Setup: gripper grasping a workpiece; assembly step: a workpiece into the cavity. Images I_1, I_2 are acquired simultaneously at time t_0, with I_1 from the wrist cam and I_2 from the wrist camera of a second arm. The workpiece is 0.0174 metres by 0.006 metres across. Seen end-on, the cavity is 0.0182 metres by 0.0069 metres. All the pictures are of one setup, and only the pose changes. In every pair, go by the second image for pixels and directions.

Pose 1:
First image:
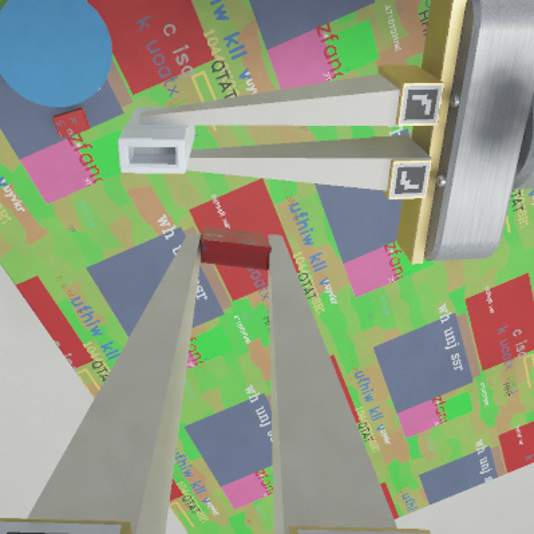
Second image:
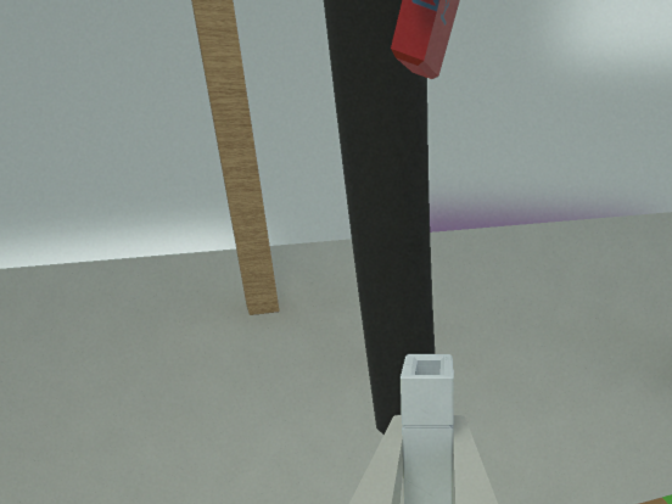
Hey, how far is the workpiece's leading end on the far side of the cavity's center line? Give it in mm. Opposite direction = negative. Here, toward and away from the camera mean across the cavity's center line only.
-32.7
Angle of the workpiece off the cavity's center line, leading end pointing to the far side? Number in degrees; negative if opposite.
6.0

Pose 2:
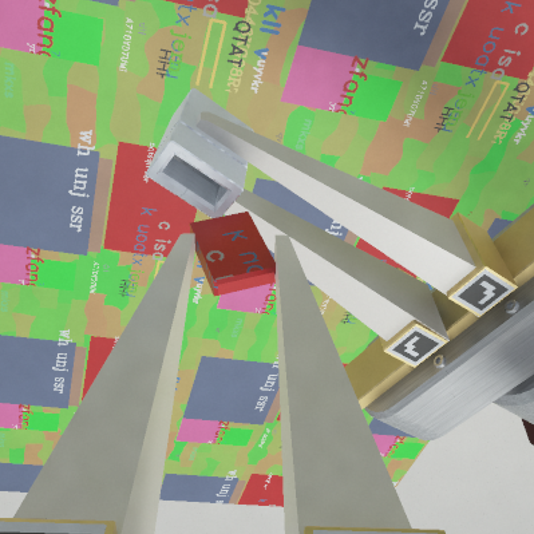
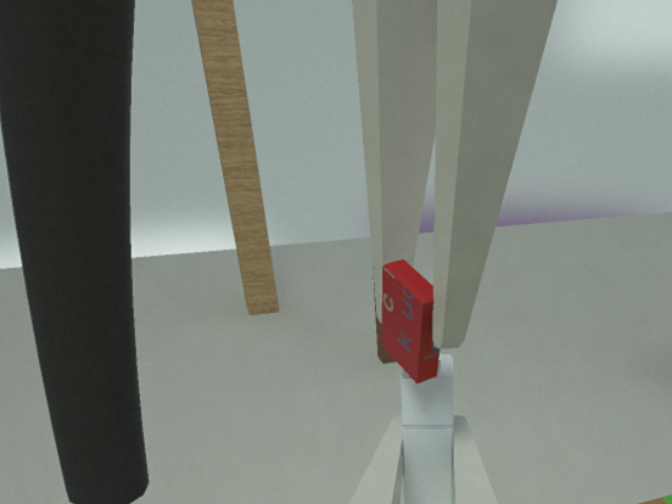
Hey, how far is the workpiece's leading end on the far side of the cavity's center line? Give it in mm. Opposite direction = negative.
-11.8
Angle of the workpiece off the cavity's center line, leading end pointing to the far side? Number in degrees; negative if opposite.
25.4

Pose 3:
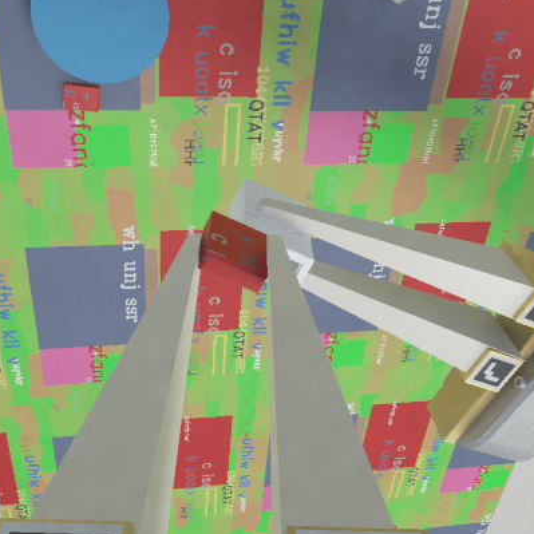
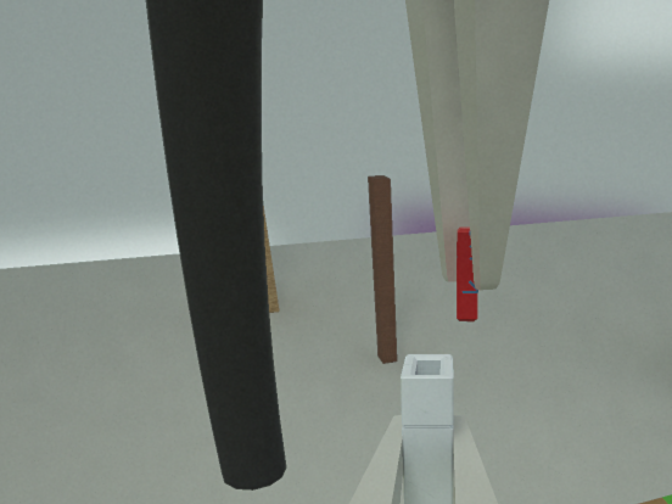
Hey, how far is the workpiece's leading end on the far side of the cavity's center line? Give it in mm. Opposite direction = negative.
16.8
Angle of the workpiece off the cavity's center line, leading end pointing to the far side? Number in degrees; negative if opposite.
0.0

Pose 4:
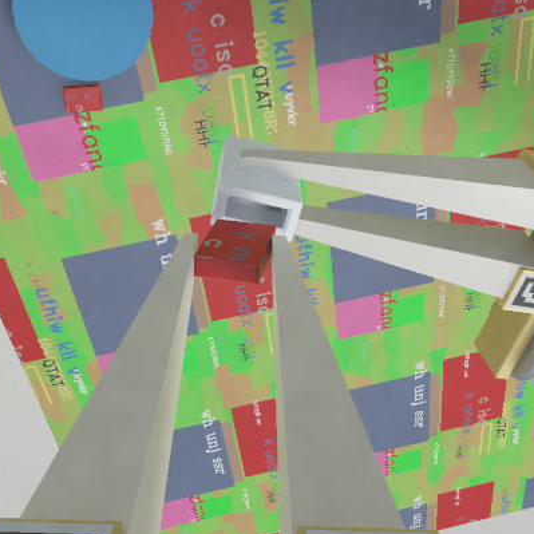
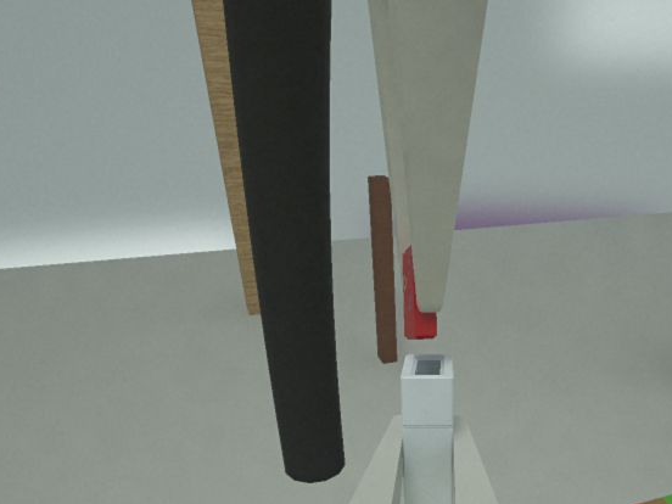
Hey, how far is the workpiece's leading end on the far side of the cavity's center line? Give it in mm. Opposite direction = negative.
2.2
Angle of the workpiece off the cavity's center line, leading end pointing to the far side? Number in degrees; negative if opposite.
-12.0

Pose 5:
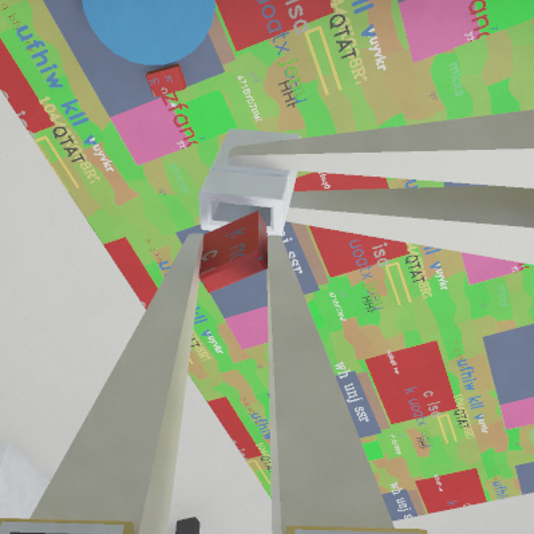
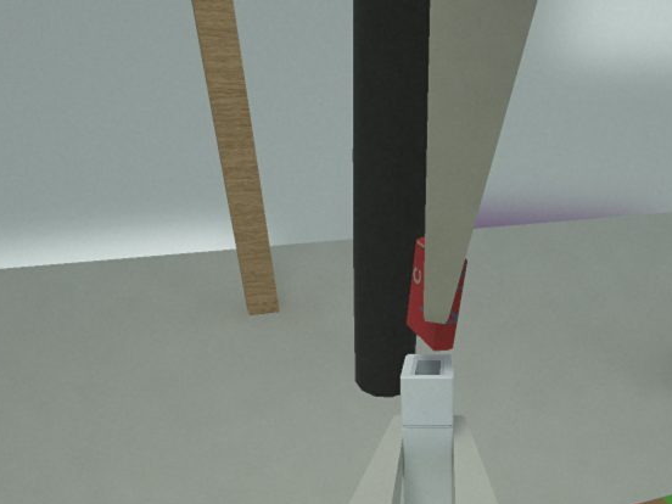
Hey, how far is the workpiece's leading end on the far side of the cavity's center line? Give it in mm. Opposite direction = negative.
-0.1
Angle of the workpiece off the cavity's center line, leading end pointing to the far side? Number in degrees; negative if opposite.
10.3

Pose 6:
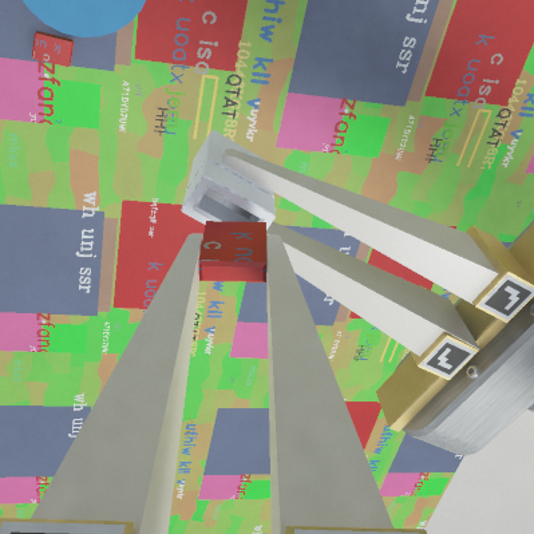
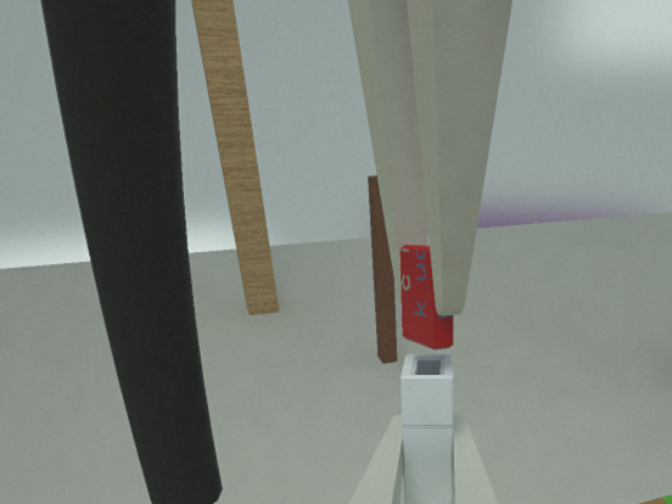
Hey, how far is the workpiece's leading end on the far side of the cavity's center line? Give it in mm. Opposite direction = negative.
-3.1
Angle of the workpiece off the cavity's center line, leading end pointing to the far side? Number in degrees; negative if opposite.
-0.6
